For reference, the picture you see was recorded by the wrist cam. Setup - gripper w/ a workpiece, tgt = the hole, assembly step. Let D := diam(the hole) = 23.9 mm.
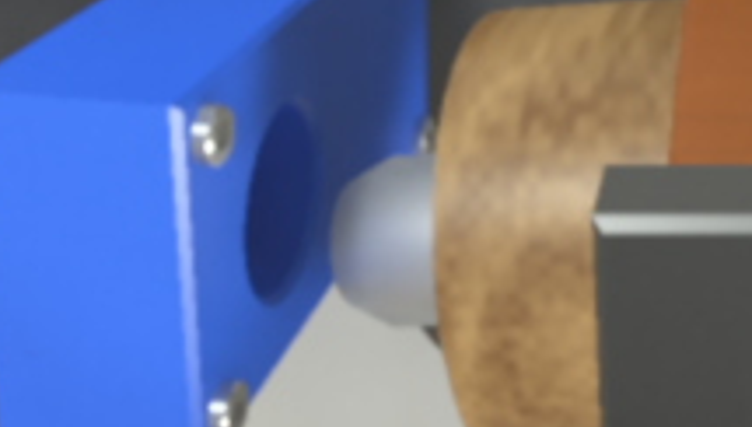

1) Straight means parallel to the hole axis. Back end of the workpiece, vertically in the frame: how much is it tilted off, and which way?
7°, up
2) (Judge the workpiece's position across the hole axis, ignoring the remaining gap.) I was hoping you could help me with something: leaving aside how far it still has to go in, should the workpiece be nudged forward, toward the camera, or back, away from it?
forward
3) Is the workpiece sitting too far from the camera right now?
Yes
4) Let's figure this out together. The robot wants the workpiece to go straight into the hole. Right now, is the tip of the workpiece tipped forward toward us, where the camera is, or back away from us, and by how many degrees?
Back away from us, 7 degrees.
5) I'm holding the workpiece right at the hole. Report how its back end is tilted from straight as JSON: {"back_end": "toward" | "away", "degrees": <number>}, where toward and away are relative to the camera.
{"back_end": "toward", "degrees": 7}
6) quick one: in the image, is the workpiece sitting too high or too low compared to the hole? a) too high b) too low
b
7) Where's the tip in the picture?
(357, 243)
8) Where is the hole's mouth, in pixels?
(286, 200)
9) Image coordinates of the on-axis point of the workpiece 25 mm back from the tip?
(544, 232)
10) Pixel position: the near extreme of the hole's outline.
(250, 196)
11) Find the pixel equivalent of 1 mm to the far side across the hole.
2.8
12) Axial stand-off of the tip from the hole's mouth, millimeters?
7 mm
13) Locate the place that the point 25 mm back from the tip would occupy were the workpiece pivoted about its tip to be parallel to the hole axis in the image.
(549, 258)
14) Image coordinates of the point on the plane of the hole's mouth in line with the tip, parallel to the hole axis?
(304, 238)
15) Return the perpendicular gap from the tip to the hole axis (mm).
10 mm
